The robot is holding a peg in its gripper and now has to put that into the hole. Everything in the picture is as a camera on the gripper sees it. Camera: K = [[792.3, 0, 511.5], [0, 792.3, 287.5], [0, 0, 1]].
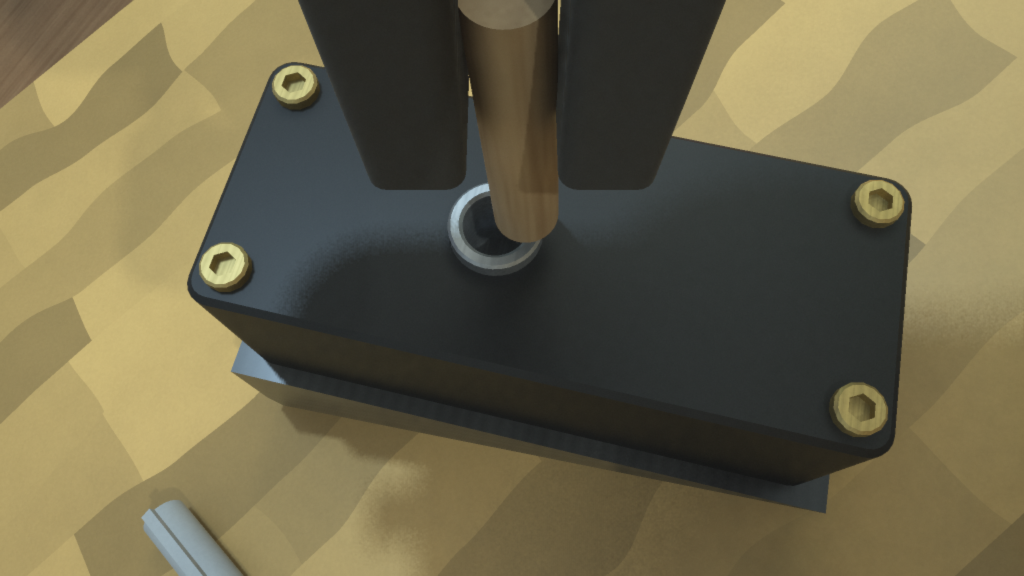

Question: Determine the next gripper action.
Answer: Swing the peg's back end 2.3° to the right, pivoting on its tip. Shift the peg 4.2 mm to the left. Then push it straight in.
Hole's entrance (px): [495, 223]
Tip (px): [526, 213]
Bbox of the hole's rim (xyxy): [462, 193, 528, 253]
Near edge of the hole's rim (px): [496, 254]
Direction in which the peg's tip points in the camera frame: [0.06, 0.34, 0.94]
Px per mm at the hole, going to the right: 7.3
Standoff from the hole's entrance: 2.5 mm
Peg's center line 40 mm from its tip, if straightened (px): [526, 12]
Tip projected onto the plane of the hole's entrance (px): [526, 220]
